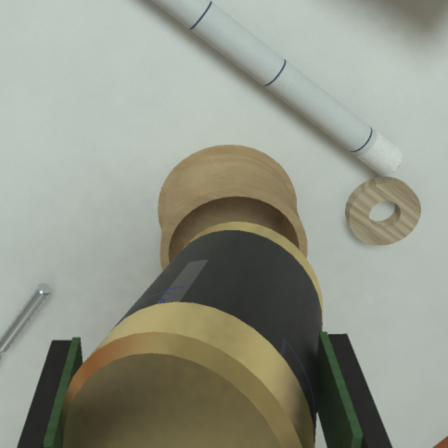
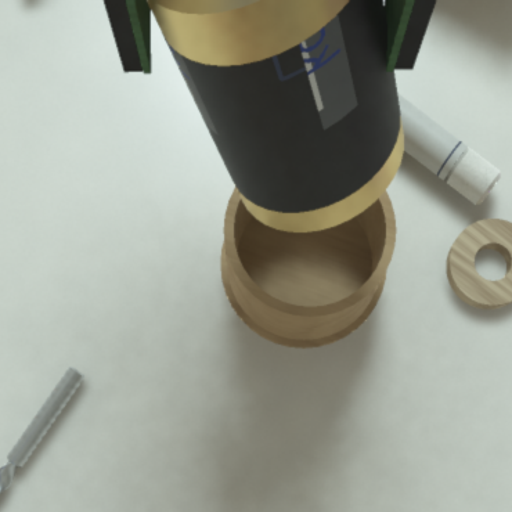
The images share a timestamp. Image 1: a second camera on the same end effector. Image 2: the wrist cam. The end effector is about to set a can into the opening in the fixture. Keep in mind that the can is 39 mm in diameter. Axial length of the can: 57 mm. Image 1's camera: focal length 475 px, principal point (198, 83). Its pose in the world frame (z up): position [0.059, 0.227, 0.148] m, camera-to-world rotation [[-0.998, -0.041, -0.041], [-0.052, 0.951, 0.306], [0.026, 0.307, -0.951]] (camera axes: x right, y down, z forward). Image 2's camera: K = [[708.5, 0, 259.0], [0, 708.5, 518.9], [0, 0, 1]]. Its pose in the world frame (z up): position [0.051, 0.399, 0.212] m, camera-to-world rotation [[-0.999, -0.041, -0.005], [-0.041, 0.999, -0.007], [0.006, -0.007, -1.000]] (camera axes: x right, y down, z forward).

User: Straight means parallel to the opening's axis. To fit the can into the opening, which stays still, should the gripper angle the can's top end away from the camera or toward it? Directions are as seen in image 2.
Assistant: Angle the top end 13 degrees toward the camera.

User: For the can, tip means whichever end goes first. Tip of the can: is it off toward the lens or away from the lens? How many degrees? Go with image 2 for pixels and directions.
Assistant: Toward the lens, 13°
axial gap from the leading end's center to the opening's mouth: 23.3 mm
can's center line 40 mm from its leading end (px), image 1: (202, 397)
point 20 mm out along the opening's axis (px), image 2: (316, 195)
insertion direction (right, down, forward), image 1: [-0.03, -0.31, 0.95]

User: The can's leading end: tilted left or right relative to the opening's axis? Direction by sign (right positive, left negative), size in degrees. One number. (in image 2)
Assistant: 21

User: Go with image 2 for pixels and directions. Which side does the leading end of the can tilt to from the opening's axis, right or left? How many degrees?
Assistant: right, 21°
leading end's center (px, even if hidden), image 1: (245, 294)
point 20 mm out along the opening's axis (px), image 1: (241, 302)
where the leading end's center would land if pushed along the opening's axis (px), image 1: (236, 238)

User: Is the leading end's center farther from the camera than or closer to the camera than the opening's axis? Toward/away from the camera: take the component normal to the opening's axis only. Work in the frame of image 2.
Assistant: farther

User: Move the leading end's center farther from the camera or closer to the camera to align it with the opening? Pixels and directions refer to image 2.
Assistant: closer
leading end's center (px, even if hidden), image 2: (319, 164)
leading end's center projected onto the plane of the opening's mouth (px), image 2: (311, 209)
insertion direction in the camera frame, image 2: [-0.01, 0.01, 1.00]
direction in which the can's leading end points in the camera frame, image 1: [0.28, -0.03, 0.96]
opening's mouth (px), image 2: (310, 230)
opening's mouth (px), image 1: (234, 253)
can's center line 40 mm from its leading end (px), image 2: (269, 2)
